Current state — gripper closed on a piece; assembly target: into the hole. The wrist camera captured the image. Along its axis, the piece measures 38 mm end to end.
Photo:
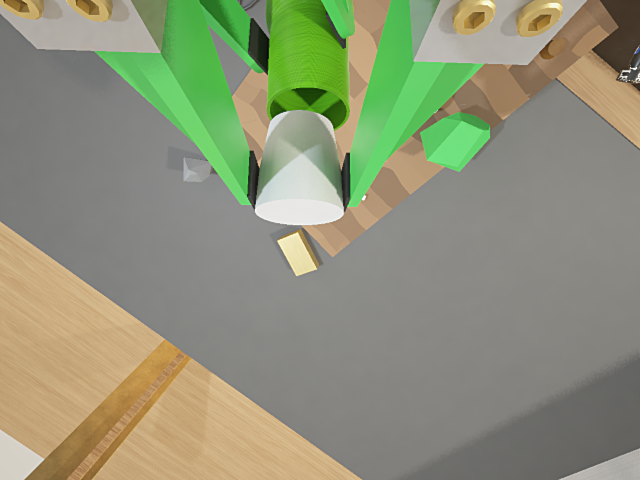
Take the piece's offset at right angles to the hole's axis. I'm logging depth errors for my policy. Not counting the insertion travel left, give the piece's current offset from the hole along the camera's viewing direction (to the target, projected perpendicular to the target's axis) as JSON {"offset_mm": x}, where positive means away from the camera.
{"offset_mm": -2.2}
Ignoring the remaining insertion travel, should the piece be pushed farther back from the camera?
Yes.
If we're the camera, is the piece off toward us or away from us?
toward us
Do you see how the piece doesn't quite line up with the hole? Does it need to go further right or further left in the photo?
It needs to go further right.
